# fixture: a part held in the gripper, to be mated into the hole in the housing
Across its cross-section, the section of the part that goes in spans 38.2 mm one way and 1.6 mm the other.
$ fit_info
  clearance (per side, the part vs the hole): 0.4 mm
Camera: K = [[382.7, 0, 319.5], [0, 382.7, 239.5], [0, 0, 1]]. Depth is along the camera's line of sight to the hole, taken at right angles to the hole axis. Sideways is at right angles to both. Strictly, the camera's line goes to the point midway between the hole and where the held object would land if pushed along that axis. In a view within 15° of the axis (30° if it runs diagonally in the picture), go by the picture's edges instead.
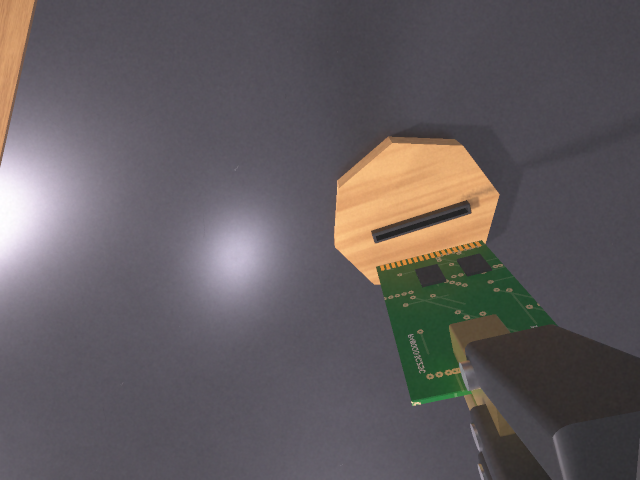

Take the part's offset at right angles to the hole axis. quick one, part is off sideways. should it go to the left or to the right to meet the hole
to the right
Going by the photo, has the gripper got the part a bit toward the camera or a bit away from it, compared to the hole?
A bit toward the camera, 2 mm.
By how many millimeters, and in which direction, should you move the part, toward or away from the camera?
2 mm away from the camera
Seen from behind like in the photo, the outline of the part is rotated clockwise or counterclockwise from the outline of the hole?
clockwise
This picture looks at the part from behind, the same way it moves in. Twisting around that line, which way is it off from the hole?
Clockwise.
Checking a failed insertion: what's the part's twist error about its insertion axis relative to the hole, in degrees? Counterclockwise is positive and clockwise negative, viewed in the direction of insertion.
-4°
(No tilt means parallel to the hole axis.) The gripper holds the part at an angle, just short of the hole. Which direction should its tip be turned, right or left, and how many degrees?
Right, 2 degrees
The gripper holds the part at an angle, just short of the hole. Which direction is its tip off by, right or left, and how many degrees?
Left, 2 degrees
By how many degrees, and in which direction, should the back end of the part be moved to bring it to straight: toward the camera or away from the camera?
3°, away from the camera
